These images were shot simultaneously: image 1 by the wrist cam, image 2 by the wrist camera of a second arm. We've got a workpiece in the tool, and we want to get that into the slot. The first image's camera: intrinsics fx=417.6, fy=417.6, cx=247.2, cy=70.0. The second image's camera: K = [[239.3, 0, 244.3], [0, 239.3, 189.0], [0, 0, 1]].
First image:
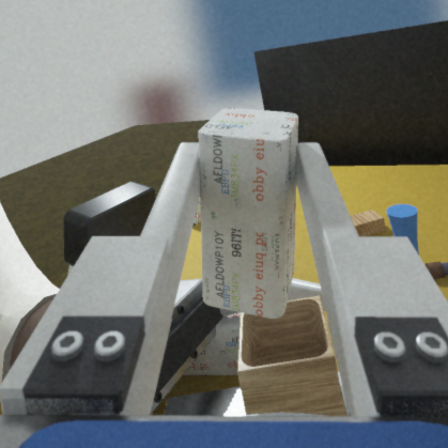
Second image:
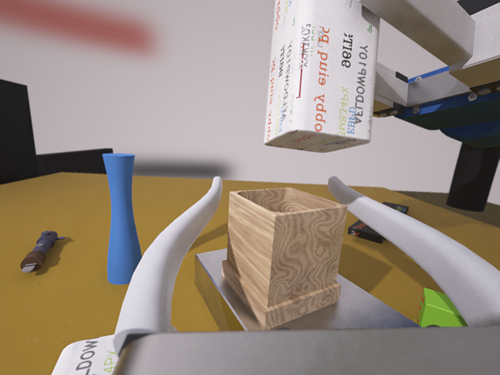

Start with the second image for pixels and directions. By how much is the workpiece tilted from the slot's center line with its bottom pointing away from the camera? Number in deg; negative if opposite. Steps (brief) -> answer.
If it were straight, the workpiece would be seen about 89° from end-on
It's seen about 102° from end-on
Its upper end leans 102 - 89 = 13° away from the camera, so its bottom points toward the camera
Final answer: -13
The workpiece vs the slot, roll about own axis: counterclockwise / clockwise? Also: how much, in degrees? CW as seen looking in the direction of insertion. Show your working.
Across its bottom, its midline runs from (275, 138) to (345, 148)
Matched to the slot, that would run from (280, 136) to (338, 149)
So it's rolled about 15° clockwise
Final answer: clockwise, 15°
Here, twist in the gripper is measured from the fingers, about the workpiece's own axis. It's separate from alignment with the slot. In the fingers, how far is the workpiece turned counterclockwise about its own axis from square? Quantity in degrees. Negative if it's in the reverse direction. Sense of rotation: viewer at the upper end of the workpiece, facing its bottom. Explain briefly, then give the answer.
Across its bottom, its midline runs from (275, 138) to (345, 148)
Square in the fingers, that would run from (280, 136) to (338, 149)
So it's rolled about 15° clockwise
Final answer: -15
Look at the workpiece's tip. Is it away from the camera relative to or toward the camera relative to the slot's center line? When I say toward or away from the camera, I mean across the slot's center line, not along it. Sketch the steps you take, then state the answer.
The second image: bottom at (311, 143), slot at (284, 198)
The first image: bottom at (250, 283), slot at (282, 329)
Let g be the gap along the axis, d the offset away from the second image's camera, and s the offset to the right in the second image
s ≈ 10.5 mm
In the second image it looks 27.1 mm out along the axis: 0.97 g + 0.24 d - 0.01 s = 27.1
In the first image it looks -11.1 mm across the axis (right is positive): 0.71 d - 0.71 s = -11.1
Solving: g = 29.3 mm, d = -5.1 mm
Final answer: toward
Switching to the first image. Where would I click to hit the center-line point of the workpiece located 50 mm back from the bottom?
(250, 188)
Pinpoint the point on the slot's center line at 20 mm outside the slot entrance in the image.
(275, 292)
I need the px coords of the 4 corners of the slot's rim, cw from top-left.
(243, 309), (317, 297), (331, 354), (240, 368)
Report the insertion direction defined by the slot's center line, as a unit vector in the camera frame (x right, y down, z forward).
[0.18, 0.98, 0.08]
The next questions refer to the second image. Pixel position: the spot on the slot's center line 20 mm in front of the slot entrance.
(288, 160)
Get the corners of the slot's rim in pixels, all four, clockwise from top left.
(233, 191), (290, 188), (343, 205), (276, 214)
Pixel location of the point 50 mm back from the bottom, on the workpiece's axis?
(320, 39)
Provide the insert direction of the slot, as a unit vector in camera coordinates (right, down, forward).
[-0.05, 0.97, 0.22]
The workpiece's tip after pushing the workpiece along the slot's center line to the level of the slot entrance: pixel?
(305, 202)
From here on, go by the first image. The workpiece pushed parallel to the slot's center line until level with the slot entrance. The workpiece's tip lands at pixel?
(261, 339)
